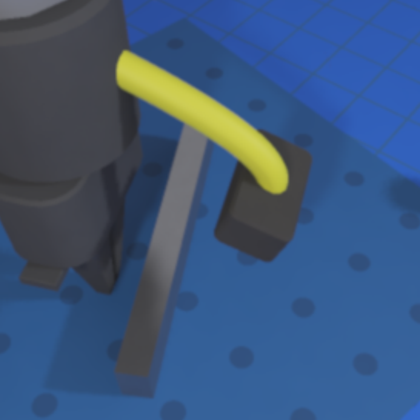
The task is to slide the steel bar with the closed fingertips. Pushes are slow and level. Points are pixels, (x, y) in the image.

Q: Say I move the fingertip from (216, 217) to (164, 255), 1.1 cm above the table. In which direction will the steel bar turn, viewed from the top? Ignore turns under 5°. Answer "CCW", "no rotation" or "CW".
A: no rotation
